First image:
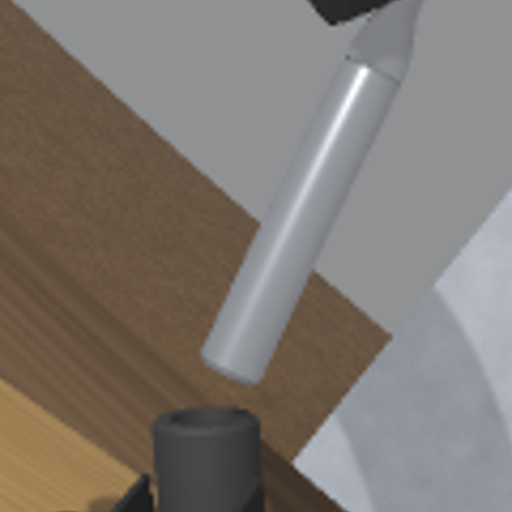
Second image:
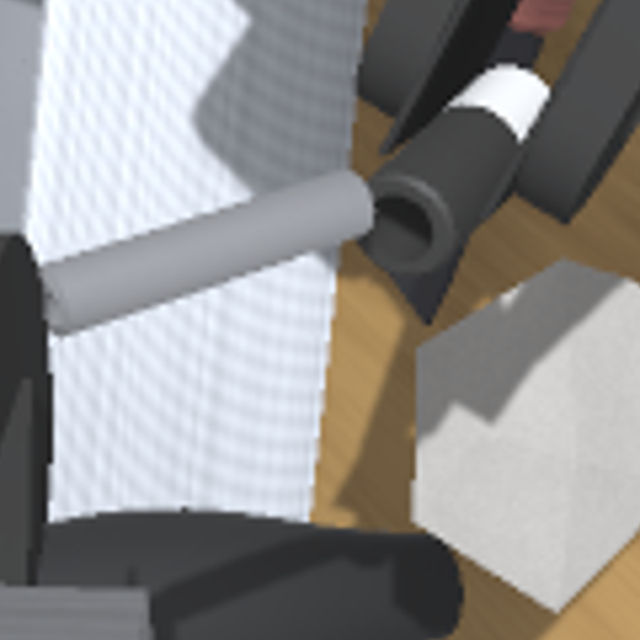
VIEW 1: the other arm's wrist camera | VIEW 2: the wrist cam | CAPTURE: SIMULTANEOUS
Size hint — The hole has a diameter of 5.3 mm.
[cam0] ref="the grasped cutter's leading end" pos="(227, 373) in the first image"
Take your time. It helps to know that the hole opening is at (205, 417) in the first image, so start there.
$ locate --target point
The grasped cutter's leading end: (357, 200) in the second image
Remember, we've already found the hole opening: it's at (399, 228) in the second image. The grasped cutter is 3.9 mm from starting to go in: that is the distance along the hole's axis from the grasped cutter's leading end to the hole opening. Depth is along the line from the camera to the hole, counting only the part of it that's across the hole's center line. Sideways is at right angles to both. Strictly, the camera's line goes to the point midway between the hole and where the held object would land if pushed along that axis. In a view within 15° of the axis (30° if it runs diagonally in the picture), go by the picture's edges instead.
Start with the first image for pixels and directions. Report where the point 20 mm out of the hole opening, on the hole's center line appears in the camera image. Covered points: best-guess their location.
(195, 151)

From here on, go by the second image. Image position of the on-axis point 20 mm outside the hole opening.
(271, 355)

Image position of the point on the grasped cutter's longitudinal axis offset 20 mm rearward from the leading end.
(109, 282)

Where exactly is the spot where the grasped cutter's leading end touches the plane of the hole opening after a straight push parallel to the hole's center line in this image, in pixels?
(380, 179)

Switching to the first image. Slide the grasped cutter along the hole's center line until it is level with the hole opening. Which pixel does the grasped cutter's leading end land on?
(230, 426)

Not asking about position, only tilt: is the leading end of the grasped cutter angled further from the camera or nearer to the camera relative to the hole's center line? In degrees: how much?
nearer, 4°

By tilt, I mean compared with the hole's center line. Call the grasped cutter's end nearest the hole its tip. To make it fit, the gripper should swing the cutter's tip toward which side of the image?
Right

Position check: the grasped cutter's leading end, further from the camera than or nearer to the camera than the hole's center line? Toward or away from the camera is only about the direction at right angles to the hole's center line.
nearer

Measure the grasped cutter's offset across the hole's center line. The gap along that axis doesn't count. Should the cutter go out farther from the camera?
Yes

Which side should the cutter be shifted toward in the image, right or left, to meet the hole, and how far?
Left, 1.8 mm

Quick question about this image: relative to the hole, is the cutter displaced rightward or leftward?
It's displaced rightward.
